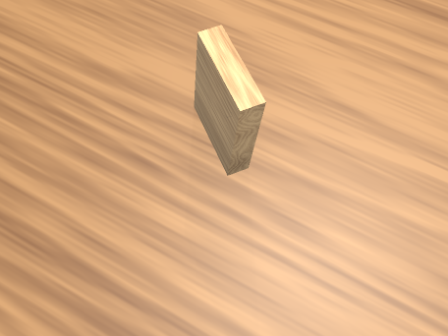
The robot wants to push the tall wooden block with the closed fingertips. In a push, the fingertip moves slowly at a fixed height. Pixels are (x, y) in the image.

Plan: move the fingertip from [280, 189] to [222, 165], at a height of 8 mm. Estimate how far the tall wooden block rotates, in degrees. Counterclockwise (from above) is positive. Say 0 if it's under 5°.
-11
